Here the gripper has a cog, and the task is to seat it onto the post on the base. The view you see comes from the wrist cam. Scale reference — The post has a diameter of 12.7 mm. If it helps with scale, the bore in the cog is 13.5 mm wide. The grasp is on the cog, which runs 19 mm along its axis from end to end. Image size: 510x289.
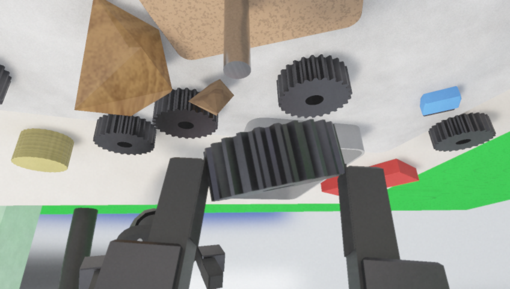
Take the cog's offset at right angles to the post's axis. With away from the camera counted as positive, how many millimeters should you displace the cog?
-2.4 mm

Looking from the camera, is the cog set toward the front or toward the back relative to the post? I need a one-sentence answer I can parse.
It is set toward the back.

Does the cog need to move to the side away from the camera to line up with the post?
No

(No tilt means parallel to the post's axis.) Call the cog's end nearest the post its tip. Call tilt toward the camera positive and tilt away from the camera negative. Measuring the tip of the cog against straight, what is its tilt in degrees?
+12.4°

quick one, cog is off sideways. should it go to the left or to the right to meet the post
to the left

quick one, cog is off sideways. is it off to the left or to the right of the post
to the right

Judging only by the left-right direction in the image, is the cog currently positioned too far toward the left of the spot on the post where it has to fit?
No

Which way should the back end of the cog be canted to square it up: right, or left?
It should be canted left.

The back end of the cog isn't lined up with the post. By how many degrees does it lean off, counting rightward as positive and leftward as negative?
+9.5°
